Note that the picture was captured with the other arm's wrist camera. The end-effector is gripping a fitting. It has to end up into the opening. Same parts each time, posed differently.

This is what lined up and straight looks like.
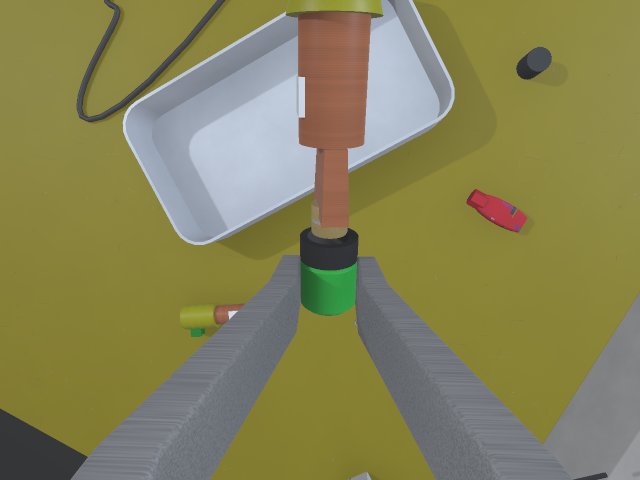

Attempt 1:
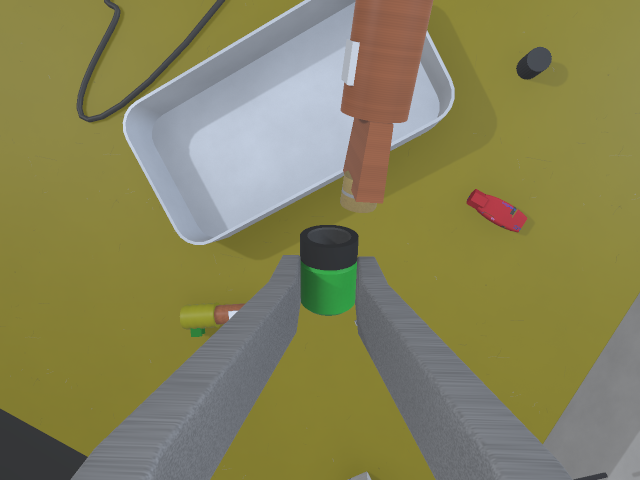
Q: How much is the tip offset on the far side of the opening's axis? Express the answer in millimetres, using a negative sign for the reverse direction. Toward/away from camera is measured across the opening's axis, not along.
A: +2
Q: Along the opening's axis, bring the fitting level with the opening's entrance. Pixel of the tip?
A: (356, 233)
